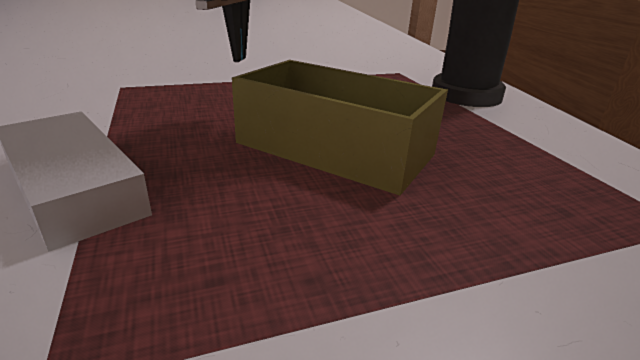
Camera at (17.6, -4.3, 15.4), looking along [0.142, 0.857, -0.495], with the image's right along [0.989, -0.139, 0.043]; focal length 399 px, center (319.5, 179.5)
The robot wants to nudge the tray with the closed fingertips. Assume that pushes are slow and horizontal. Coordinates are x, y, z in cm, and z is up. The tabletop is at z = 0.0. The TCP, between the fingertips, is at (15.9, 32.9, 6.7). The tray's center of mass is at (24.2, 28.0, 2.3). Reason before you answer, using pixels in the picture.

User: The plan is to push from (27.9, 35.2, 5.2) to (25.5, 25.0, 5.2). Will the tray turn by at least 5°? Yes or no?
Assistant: Center of mass: (336, 124)
Path: (361, 71) to (362, 104)
Looking along the push, its line passes 2.0 cm left of the center of mass.
Pushing on the left turns it clockwise.
Answer: Yes
